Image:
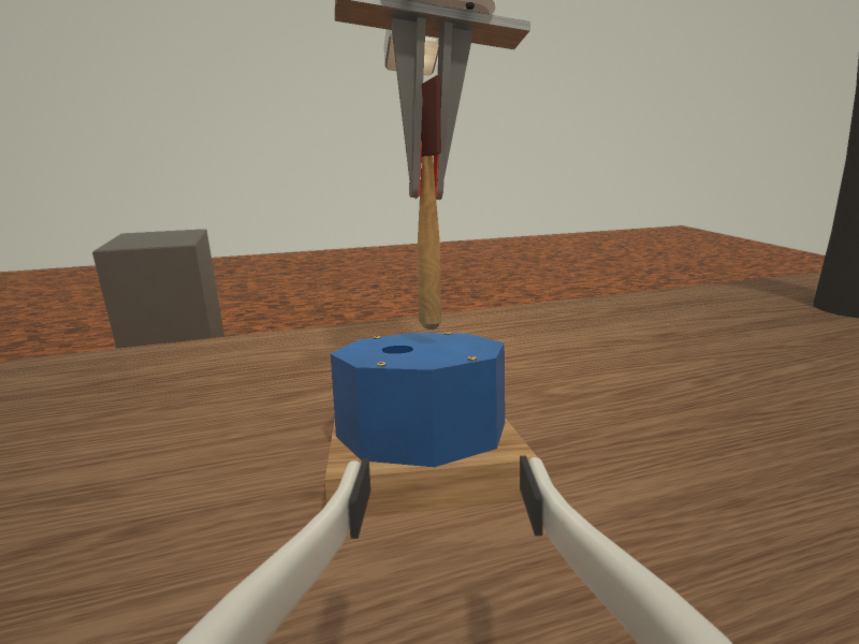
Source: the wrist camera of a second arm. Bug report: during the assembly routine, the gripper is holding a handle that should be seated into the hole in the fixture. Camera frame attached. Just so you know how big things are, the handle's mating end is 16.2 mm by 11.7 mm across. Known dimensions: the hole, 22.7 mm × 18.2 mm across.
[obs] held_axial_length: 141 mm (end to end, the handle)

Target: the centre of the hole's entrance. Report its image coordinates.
(397, 349)
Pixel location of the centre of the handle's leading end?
(430, 327)
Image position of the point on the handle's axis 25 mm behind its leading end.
(429, 287)
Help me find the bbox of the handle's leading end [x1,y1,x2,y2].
[423, 326, 436, 329]
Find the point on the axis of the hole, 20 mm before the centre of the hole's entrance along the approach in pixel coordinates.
(396, 315)
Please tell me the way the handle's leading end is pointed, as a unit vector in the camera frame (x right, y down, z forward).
[0.02, 0.98, 0.20]
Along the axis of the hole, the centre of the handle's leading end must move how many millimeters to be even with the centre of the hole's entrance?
9.6 mm
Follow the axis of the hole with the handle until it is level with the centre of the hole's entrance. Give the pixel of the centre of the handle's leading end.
(430, 343)
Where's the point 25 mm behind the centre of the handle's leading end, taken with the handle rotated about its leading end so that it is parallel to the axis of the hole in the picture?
(428, 287)
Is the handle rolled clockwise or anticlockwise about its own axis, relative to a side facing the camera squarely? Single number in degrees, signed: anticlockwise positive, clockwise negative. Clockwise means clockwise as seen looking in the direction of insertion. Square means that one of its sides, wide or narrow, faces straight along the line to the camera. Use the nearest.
26
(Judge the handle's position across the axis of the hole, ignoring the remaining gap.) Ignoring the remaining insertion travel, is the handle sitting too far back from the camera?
Yes.
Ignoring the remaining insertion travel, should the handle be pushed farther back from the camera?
No.
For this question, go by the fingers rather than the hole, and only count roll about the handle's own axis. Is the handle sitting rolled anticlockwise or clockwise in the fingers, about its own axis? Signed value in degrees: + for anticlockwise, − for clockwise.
14
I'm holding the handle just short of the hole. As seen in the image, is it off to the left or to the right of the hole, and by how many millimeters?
To the right, 20.2 mm
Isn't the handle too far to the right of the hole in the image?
Yes
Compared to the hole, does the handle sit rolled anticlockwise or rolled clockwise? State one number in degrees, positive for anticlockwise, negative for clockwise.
19
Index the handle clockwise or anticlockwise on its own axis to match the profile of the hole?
clockwise
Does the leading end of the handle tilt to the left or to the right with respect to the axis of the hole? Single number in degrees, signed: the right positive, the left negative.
-1
